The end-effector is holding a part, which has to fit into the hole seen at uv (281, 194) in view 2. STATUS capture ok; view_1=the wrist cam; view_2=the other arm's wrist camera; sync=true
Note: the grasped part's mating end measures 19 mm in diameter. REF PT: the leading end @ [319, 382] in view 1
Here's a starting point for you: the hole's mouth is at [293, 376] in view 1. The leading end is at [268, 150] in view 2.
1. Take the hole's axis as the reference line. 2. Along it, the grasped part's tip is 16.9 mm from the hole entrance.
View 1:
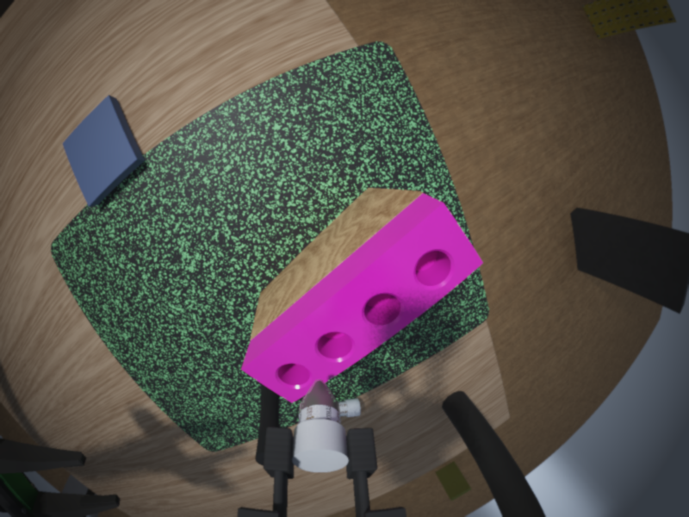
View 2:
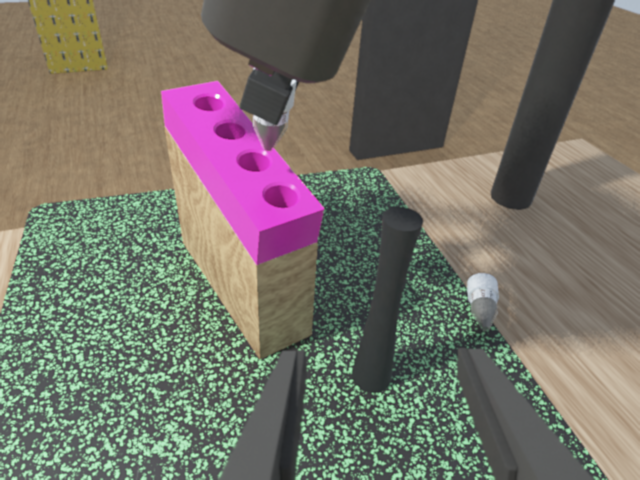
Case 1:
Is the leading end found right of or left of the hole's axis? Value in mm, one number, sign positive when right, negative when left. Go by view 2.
-10
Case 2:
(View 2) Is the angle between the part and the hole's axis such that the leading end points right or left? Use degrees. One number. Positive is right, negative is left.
0
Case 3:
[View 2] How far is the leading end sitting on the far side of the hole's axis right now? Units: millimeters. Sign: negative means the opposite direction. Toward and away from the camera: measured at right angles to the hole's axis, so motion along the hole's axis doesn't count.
18
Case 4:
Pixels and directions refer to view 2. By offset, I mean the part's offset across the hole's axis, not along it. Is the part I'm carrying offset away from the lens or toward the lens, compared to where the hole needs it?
It's offset away from the lens.
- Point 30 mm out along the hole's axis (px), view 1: [289, 415]
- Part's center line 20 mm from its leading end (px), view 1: [319, 411]
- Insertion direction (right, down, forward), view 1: [-0.07, -0.37, 0.93]
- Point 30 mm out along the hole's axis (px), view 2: [286, 153]
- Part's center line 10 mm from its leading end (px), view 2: [269, 135]
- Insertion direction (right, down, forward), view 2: [-0.14, 0.68, 0.72]
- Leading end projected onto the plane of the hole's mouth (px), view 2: [266, 172]
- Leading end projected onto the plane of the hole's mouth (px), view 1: [319, 360]
